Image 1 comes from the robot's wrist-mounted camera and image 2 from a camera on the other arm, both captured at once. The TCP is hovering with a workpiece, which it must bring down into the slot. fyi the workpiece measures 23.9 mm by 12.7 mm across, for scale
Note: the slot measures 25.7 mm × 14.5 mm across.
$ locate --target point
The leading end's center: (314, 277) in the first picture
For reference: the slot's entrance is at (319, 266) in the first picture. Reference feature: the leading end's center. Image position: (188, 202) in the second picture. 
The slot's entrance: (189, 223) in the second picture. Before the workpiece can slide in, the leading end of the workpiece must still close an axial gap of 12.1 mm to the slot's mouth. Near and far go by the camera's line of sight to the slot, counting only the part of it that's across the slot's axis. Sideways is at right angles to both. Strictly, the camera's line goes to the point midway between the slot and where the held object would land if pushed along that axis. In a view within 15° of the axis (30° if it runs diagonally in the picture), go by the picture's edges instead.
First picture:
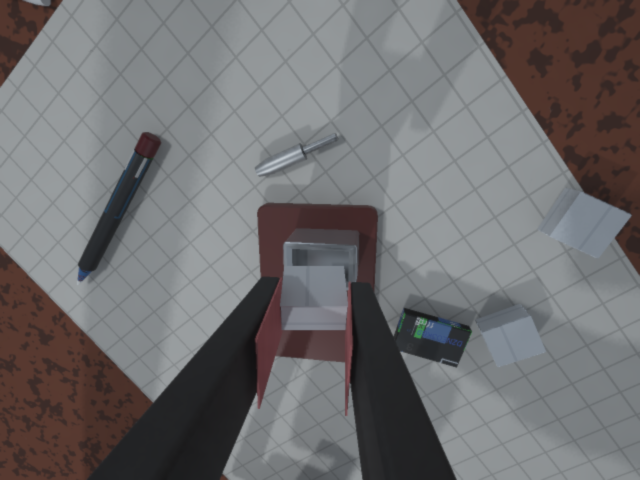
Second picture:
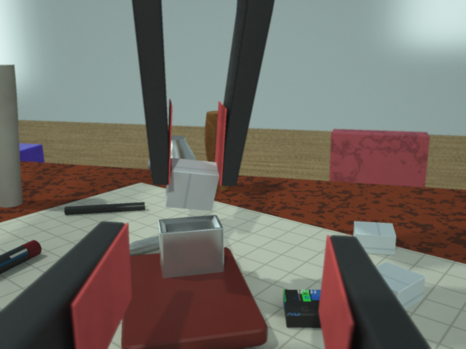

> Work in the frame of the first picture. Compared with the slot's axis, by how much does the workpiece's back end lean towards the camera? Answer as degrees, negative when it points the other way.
-15
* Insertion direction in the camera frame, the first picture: [0.14, -0.28, 0.95]
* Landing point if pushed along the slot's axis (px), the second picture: (189, 223)
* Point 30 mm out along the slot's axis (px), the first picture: (307, 296)
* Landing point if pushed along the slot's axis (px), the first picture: (318, 266)
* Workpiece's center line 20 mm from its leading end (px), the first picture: (314, 313)
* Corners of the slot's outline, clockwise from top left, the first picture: (290, 250), (348, 252), (348, 283), (291, 280)
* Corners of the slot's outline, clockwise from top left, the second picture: (164, 220), (211, 217), (216, 226), (166, 230)
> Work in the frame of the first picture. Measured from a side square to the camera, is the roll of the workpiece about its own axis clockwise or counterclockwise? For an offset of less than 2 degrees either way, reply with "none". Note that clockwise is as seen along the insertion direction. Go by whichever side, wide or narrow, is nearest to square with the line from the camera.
none
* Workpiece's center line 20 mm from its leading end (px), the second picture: (194, 170)
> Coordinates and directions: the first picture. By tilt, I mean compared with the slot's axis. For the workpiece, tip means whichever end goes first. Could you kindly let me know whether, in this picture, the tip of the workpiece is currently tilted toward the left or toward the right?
The tip is tilted toward the left.
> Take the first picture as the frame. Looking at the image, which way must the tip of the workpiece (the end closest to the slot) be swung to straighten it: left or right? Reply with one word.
right
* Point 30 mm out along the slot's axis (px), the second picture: (187, 169)
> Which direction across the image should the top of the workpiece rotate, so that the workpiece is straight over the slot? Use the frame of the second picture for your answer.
Left
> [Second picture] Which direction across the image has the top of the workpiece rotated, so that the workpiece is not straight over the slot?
Right
